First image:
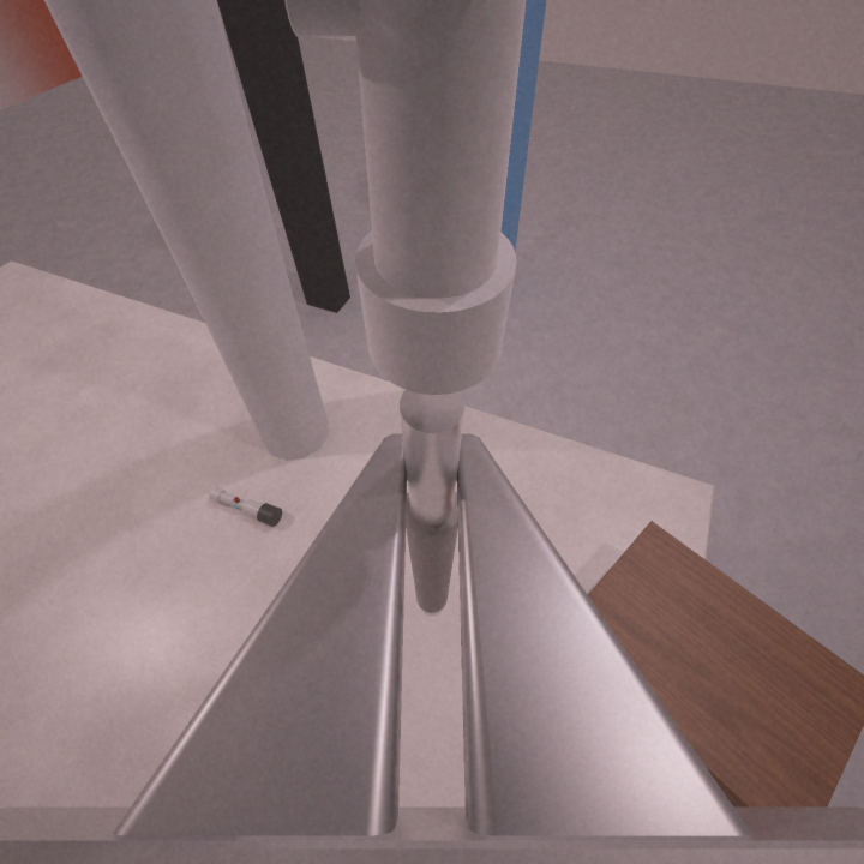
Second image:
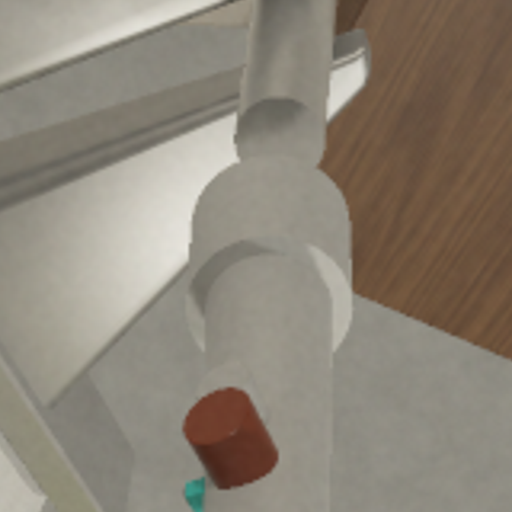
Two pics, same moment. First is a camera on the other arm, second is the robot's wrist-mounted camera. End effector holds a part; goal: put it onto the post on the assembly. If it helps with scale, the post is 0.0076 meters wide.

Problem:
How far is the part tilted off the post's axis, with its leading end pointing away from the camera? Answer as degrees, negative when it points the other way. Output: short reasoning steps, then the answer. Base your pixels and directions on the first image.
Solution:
Leading end at (434, 344)
20 mm back along its center line: (437, 113)
If it were straight, that would be at (436, 124)
The difference has a component of 12.2 px away from the camera
At about 9.02 px/mm, that's 12.2 / 9.02 = 1.4 mm
Its back end leans asin(1.4 / 20) = 4° that way, so its leading end points toward the camera
Final answer: -4
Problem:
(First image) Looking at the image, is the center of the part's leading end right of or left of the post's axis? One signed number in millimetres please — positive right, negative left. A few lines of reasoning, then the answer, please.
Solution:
Leading end at (434, 344), post at (432, 404)
Gap along the axis ≈ 10.8 mm
Pushed straight on, it lands at (434, 405)
Its miss has a component of 2.3 px right
Scale that way ≈ 8.59 px/mm
Offset = 2.3 / 8.59 = 0.3 mm
Final answer: 0.3
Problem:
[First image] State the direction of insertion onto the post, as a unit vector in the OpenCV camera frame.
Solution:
[0.00, 0.49, 0.87]
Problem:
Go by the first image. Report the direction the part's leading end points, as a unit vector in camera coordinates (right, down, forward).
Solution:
[0.00, 0.55, 0.84]
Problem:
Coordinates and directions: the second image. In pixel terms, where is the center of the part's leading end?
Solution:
(270, 228)
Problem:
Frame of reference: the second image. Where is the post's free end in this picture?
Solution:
(279, 141)
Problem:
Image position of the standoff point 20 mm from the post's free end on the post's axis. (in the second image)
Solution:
(260, 304)
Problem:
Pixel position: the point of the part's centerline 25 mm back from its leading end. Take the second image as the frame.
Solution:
(266, 455)
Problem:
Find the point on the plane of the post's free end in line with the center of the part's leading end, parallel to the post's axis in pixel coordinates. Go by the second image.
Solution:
(279, 145)
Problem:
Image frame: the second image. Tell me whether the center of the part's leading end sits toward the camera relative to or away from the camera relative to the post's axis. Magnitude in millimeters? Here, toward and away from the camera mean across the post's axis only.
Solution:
Away, 0.3 mm
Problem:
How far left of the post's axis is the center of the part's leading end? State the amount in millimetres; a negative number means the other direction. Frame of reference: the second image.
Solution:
-0.1
